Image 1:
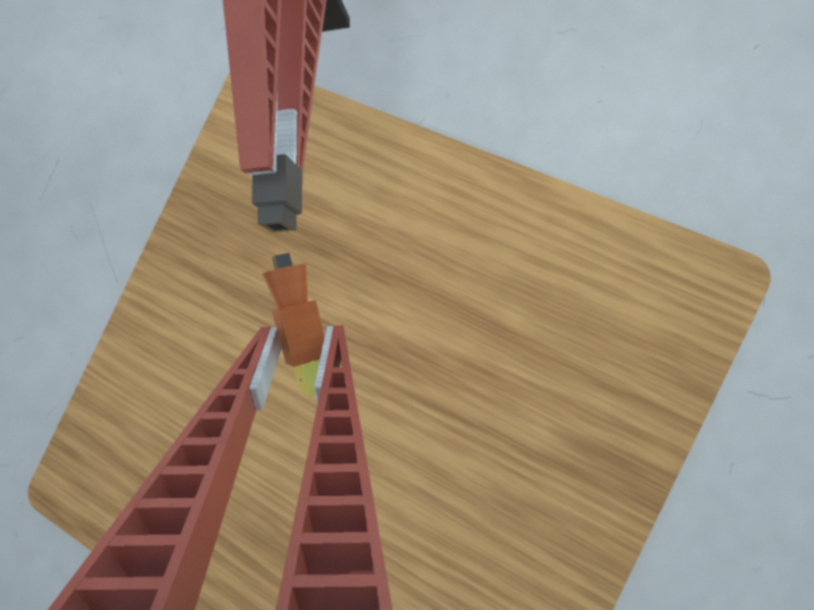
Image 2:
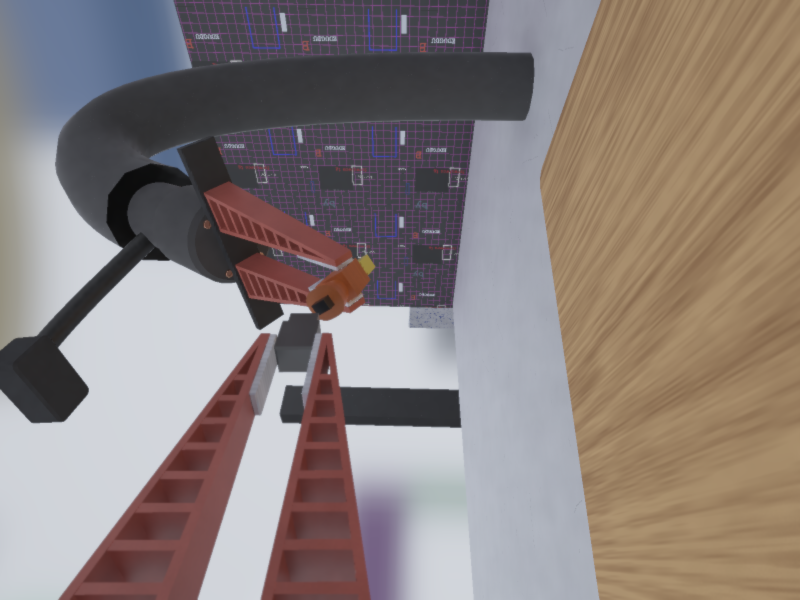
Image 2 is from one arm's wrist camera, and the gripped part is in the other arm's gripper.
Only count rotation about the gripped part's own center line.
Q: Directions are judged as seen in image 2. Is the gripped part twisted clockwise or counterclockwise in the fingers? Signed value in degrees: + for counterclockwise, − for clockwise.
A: 25
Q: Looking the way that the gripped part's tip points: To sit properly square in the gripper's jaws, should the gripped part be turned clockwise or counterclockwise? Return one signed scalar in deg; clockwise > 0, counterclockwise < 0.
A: -25
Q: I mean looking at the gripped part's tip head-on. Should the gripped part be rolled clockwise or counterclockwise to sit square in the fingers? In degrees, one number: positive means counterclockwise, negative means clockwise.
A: -25
